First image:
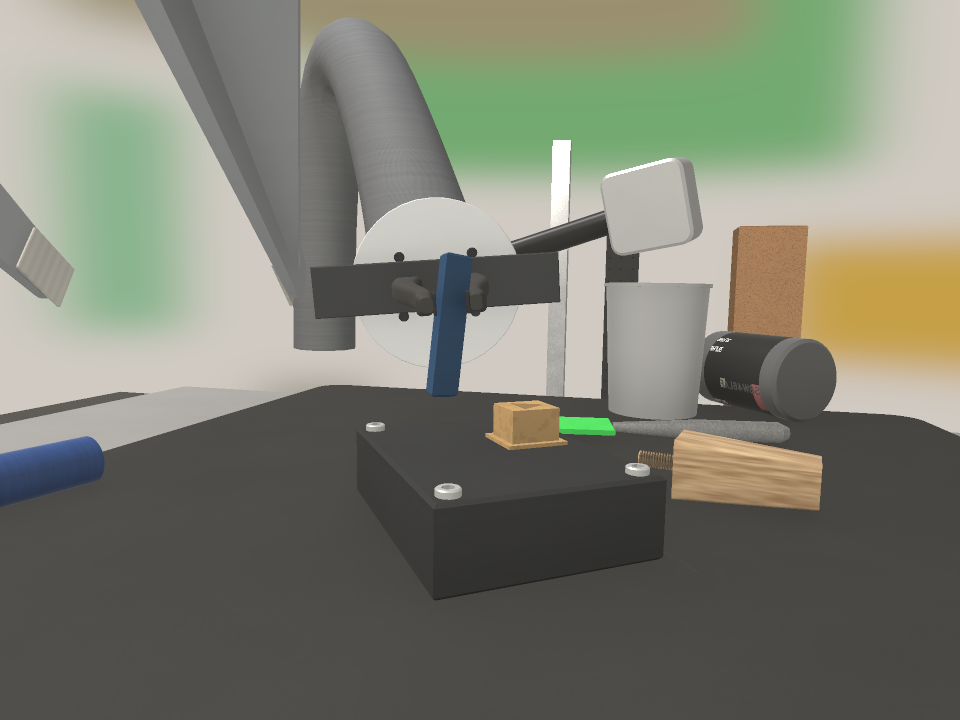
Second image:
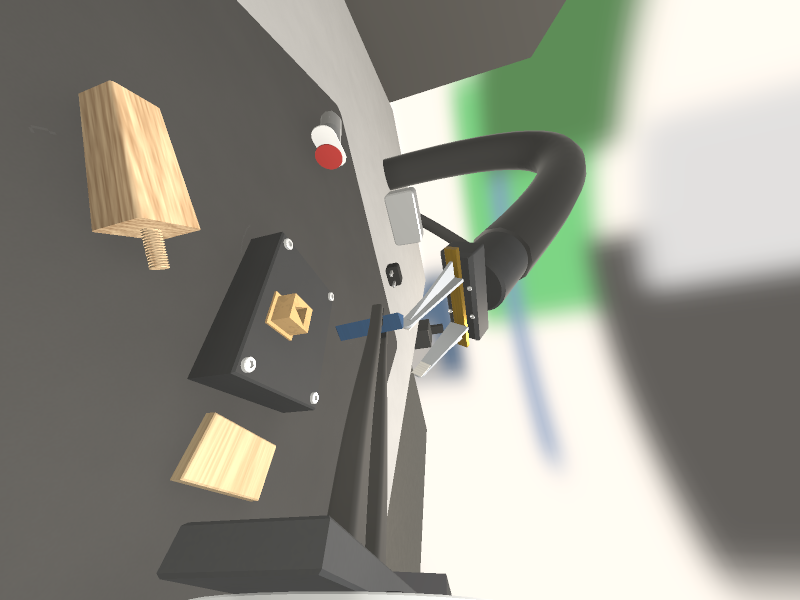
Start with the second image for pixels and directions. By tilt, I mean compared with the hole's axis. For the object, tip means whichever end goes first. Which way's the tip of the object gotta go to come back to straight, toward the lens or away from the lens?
Toward
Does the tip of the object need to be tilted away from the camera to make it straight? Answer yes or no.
no
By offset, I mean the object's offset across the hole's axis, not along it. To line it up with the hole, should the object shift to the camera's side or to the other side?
the camera's side
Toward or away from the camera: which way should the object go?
Toward the camera
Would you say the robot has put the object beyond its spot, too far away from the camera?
Yes
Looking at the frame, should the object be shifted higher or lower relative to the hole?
Higher
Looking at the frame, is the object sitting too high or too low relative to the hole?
Too low
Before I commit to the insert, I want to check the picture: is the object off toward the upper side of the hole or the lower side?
It's off toward the lower side in the picture.
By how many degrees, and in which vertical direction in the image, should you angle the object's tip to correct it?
3.4° up
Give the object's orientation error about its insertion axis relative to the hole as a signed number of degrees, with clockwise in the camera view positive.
8.0°
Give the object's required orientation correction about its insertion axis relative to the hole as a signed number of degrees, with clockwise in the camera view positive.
-8.0°
